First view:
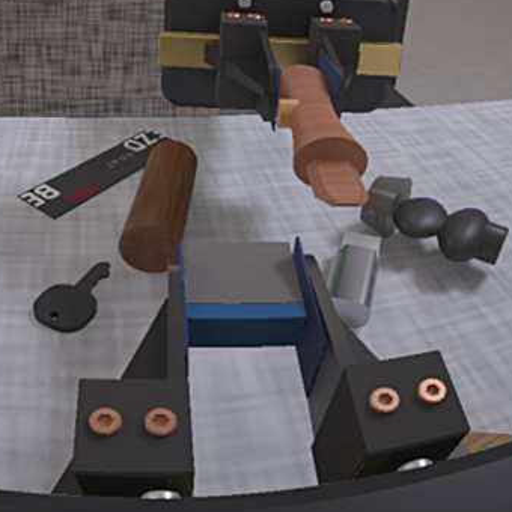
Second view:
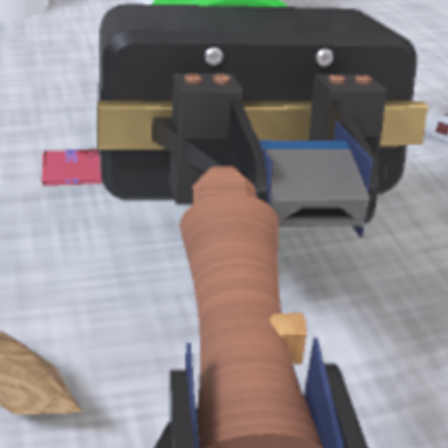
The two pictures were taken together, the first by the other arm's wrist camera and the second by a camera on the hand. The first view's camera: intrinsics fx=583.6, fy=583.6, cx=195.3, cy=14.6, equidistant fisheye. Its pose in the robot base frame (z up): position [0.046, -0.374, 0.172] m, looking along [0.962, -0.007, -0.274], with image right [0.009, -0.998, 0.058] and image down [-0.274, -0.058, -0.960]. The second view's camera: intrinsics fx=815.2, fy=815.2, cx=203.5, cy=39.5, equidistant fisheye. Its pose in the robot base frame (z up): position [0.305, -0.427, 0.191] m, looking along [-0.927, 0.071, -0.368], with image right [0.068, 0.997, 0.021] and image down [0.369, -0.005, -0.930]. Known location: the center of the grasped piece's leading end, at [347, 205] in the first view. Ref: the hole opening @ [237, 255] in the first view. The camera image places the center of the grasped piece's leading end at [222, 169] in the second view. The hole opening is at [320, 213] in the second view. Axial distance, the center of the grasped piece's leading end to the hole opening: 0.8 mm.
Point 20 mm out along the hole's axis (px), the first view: [233, 209]
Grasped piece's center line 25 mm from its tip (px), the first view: [327, 155]
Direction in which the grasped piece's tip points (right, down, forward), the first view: [-0.03, 0.23, -0.97]
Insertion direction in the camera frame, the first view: [-0.01, 0.23, -0.97]
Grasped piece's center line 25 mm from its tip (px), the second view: [230, 240]
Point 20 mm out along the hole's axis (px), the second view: [337, 268]
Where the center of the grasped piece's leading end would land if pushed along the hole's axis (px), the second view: [221, 167]
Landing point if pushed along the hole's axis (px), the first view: [348, 207]
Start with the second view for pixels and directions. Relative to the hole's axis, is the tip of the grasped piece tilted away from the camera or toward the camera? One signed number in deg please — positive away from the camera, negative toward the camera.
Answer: 0.4
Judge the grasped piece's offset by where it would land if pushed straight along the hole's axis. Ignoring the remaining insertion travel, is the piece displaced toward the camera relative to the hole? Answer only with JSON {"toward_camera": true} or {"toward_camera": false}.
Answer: {"toward_camera": true}
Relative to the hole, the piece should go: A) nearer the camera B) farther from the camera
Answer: B
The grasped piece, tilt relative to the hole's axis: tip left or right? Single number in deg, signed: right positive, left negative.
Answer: 1.0
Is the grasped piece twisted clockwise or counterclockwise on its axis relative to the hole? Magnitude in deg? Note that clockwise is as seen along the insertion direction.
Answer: Counterclockwise, 1.8 degrees
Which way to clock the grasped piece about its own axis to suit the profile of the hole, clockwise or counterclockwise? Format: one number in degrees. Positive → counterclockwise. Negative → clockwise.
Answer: -1.8
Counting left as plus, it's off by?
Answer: 19.1 mm
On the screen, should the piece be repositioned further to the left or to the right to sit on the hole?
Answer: It should be repositioned further to the right.
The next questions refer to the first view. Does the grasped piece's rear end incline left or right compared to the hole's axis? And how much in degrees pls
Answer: Right, 1.1 degrees
